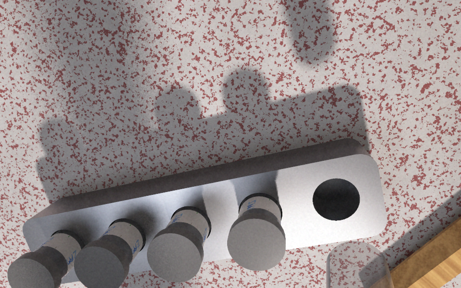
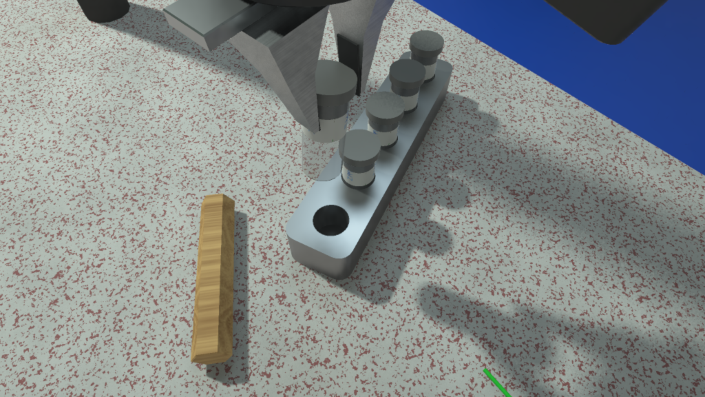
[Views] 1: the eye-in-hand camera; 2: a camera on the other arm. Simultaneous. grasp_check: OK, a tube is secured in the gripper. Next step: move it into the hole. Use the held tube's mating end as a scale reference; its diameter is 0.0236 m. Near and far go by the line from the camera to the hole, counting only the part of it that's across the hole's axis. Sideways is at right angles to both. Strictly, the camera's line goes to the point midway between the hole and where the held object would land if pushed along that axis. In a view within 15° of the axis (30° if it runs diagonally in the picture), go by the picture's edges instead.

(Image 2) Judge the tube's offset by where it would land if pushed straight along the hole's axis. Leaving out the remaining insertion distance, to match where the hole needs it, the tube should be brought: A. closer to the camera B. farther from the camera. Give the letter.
A
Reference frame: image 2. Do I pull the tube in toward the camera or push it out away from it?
Pull it in toward the camera, 3.1 mm.
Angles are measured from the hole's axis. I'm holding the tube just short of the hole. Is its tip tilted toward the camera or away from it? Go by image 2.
Toward the camera.
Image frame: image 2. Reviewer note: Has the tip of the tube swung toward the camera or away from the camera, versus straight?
The tip has swung 5° toward the camera.
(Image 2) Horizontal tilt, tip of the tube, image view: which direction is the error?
Left
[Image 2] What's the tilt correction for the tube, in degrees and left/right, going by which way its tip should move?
5° right
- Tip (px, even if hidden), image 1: [356, 265]
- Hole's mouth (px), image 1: [336, 199]
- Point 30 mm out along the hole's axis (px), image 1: [345, 226]
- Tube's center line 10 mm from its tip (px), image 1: [358, 281]
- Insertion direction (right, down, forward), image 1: [0.14, -0.26, 0.96]
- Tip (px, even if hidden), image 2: [322, 167]
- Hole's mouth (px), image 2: [331, 220]
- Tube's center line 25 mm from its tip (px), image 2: [323, 135]
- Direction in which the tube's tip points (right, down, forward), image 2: [-0.10, 0.63, 0.77]
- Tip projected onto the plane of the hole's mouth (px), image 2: [325, 216]
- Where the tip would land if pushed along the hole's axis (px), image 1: [335, 207]
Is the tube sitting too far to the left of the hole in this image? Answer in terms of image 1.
Yes
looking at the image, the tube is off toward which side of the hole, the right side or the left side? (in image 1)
the left side
